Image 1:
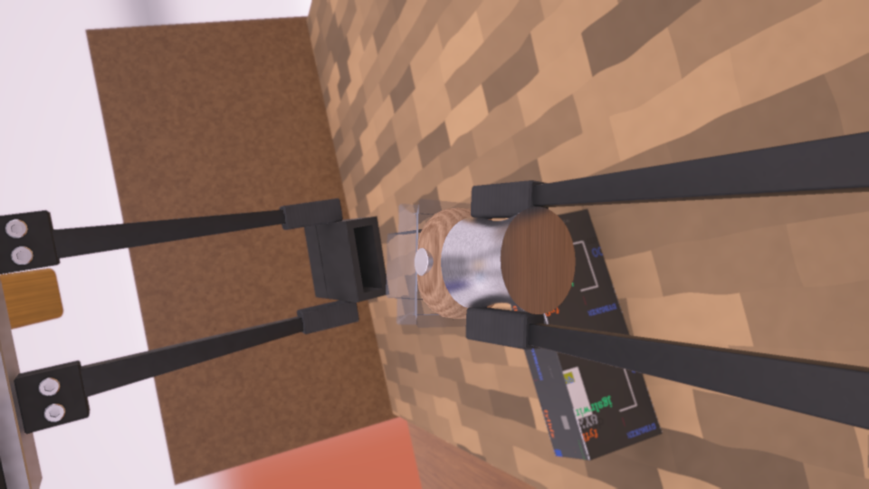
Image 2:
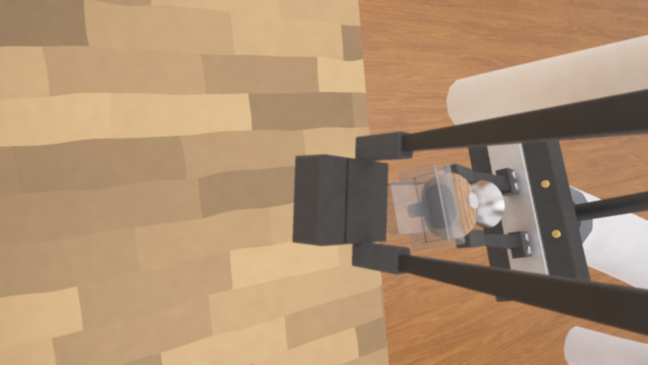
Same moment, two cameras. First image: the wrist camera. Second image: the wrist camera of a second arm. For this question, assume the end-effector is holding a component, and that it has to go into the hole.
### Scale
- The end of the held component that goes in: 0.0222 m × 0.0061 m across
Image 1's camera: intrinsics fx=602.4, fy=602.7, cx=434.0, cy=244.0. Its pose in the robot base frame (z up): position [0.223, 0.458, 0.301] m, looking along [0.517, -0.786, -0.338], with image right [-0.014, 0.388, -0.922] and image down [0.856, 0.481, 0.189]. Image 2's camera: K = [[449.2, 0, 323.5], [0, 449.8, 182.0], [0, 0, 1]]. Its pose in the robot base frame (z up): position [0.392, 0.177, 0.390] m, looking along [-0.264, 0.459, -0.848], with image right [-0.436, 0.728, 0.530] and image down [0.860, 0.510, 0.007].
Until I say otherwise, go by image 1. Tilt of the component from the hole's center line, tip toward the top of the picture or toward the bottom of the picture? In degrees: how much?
Down, 1.5°

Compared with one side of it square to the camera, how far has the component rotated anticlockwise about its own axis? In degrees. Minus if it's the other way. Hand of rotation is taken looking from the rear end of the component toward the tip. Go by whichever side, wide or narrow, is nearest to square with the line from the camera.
-3.6

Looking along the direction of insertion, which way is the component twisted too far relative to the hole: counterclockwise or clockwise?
clockwise

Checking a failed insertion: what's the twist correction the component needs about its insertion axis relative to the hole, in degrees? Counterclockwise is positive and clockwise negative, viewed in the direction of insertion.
12.5°

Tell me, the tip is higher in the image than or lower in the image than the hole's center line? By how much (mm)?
Lower, 2.5 mm

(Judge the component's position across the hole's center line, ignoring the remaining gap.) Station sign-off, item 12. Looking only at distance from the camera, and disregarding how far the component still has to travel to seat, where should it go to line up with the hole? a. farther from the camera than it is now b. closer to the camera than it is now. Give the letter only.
b

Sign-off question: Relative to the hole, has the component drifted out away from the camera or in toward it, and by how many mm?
Out away from the camera, 2.6 mm

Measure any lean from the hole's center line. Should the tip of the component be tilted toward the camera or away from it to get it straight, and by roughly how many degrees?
Toward the camera, 5.6°

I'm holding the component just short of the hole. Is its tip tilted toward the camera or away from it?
Away from the camera.

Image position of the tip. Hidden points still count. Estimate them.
(394, 265)

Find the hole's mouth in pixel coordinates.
(368, 258)

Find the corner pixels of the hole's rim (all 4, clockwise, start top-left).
(353, 228), (372, 224), (382, 288), (363, 293)

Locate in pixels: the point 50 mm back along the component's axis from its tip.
(472, 262)

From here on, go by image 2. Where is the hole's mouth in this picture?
(373, 201)

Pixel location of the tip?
(389, 209)

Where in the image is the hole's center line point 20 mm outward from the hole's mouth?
(401, 202)

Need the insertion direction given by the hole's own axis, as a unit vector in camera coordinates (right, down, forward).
[-0.68, -0.05, -0.73]

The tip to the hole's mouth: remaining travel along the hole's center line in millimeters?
14.1 mm

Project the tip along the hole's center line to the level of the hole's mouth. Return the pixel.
(369, 208)

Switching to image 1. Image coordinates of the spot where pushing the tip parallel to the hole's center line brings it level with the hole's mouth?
(374, 265)

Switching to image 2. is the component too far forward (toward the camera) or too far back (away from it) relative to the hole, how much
too far back, 2.1 mm

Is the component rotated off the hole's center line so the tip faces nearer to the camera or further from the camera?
Further

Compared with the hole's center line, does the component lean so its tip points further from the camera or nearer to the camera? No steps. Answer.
Further
